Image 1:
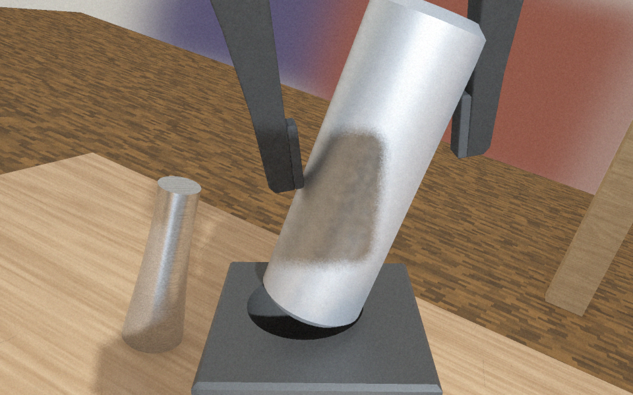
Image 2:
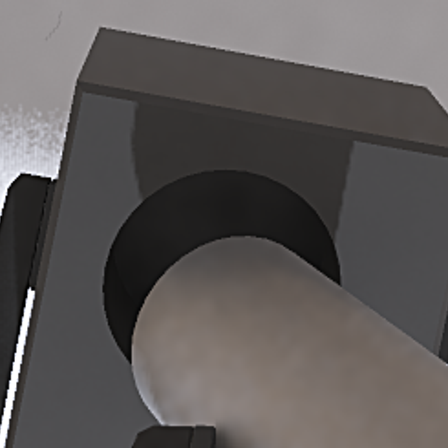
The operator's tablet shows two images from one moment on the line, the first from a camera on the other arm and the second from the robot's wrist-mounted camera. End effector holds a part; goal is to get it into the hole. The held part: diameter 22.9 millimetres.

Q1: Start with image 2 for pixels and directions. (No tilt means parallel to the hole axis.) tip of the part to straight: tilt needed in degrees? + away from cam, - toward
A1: +3°
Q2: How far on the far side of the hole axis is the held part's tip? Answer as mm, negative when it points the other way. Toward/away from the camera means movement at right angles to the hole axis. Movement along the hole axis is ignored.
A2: 4.0
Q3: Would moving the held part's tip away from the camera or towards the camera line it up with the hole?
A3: Towards
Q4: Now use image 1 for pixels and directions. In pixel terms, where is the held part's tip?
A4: [308, 300]
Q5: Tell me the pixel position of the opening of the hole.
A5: [305, 303]
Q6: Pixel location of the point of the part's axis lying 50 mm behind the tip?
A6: [397, 90]
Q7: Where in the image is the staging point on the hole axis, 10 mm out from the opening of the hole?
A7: [305, 266]
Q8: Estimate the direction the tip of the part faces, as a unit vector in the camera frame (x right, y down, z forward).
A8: [-0.35, 0.88, 0.32]
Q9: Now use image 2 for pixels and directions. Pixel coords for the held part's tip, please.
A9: [224, 331]
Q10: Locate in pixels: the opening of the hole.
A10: [222, 286]
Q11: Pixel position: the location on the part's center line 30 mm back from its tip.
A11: [340, 440]
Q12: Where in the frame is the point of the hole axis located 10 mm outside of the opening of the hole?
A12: [224, 316]
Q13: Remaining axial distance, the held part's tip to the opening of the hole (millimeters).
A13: 3.4 mm
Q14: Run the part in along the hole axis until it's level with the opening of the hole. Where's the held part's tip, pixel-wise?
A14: [223, 321]
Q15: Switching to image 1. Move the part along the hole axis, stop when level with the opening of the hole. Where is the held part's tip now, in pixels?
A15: [308, 313]
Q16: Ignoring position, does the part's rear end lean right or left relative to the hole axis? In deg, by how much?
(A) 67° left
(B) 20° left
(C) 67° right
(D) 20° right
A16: D
